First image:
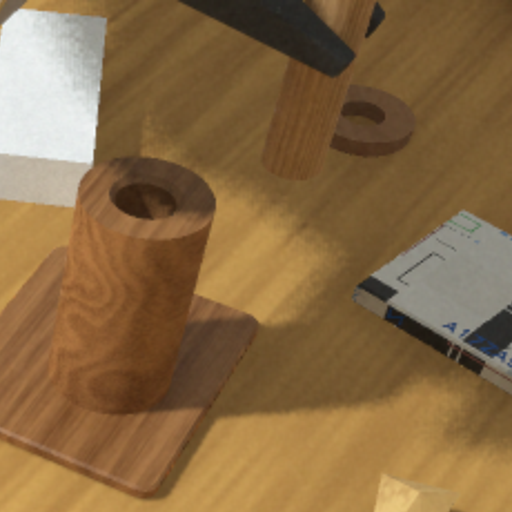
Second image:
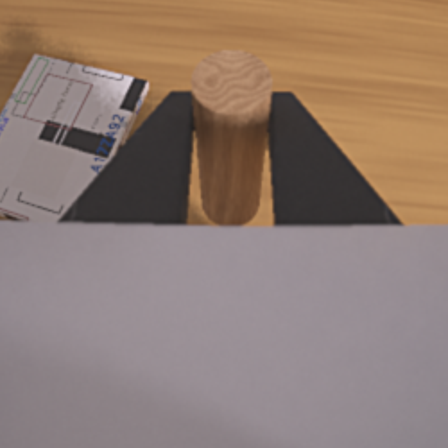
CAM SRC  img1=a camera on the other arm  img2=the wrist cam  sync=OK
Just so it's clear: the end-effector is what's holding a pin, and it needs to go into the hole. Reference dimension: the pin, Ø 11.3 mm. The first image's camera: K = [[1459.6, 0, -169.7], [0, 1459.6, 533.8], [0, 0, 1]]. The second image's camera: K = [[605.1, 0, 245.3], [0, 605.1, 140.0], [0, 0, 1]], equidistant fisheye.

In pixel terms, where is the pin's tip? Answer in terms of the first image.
(291, 162)
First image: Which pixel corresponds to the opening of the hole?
(146, 196)
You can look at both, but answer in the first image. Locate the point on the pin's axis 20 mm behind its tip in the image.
(320, 66)
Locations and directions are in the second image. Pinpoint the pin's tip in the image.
(230, 201)
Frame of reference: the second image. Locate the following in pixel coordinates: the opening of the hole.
(295, 322)
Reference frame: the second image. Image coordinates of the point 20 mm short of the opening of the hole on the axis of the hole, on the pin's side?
(307, 293)
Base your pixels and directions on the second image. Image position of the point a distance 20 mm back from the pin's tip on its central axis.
(231, 148)
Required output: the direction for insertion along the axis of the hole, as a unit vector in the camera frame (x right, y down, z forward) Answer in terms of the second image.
[-0.03, 0.52, 0.85]
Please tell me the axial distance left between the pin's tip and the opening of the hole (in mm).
9.1
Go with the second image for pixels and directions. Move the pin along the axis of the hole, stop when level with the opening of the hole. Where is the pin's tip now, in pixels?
(230, 219)
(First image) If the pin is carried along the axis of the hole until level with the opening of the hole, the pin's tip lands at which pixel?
(279, 202)
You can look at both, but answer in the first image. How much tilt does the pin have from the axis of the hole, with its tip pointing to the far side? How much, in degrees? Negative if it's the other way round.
0
